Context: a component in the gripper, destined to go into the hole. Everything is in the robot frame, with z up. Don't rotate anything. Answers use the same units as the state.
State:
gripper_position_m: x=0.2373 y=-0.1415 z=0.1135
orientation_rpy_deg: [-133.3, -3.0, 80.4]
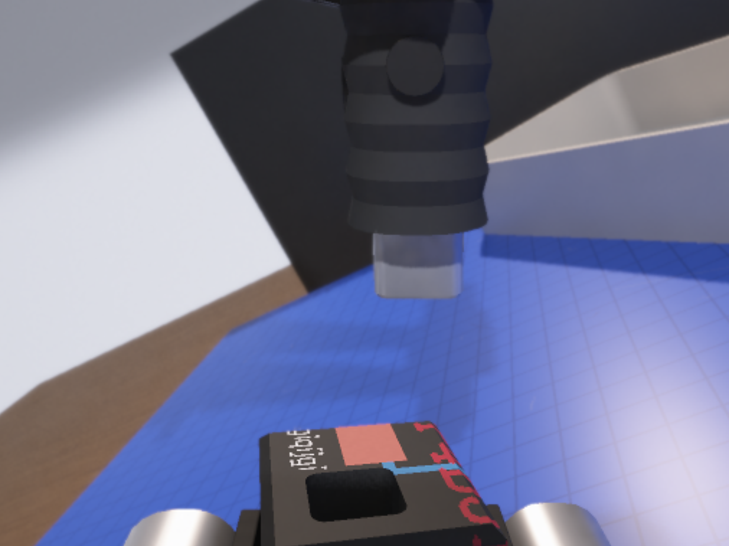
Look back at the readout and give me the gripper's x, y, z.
x=0.2373 y=-0.1415 z=0.1135
